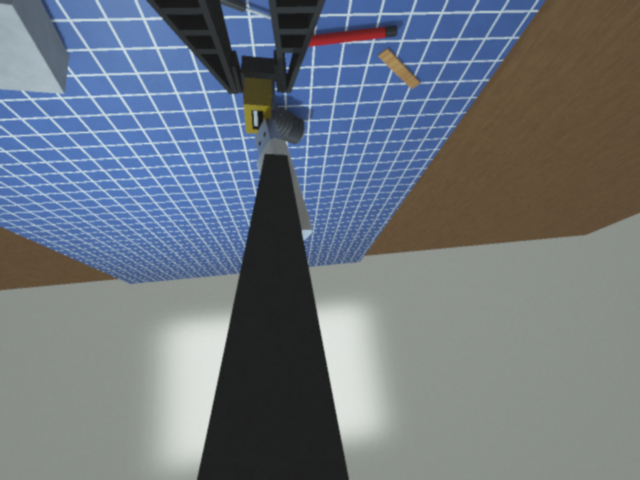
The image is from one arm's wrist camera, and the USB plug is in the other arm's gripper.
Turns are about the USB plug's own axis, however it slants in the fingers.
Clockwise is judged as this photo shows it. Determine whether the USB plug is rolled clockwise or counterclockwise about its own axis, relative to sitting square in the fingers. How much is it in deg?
23.8° clockwise
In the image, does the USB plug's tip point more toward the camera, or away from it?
Away
